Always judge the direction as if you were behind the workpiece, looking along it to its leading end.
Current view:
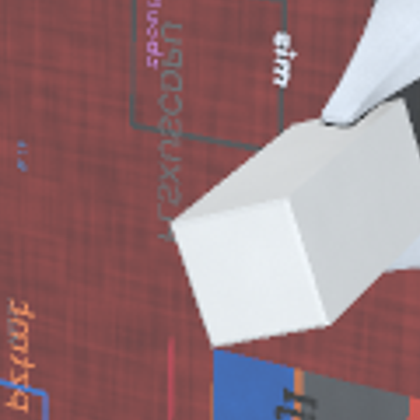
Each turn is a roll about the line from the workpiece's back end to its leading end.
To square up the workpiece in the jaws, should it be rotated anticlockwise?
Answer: yes

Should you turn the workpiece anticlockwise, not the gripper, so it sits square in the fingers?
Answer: yes
